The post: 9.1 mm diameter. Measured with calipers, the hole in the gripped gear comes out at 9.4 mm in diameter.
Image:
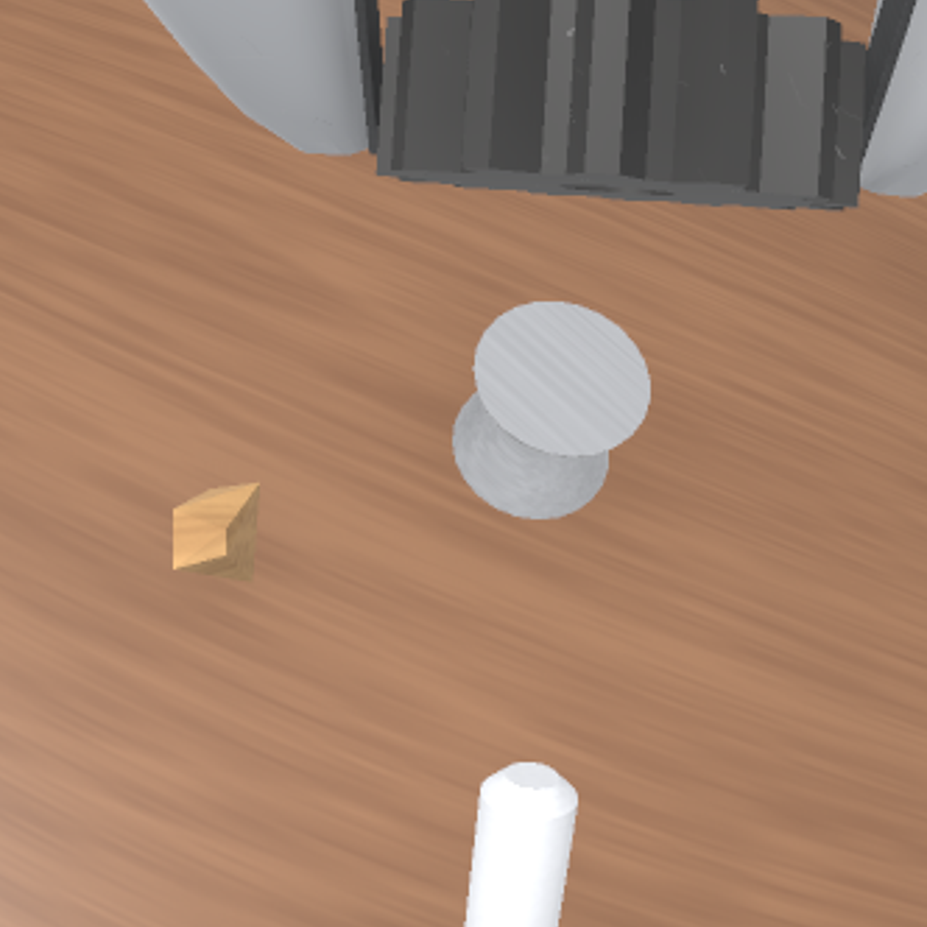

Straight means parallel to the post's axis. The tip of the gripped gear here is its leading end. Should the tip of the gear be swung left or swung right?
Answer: It should be swung left.

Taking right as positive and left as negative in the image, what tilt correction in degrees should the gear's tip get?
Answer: -3°

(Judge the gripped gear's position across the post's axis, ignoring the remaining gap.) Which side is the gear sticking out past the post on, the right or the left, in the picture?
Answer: right

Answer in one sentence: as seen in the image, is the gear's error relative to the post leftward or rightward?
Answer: Its error is rightward.

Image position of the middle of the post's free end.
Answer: (531, 775)

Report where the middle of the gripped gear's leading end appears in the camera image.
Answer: (617, 190)

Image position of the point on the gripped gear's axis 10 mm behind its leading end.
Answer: (624, 67)

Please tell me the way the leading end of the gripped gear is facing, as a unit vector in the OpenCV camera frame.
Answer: [-0.06, 0.99, 0.16]

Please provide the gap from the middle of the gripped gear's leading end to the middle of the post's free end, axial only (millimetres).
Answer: 52

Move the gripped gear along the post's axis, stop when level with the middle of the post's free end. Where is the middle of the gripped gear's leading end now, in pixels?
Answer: (541, 781)

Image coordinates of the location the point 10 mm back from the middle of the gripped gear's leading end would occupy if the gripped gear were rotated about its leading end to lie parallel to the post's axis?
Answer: (631, 68)
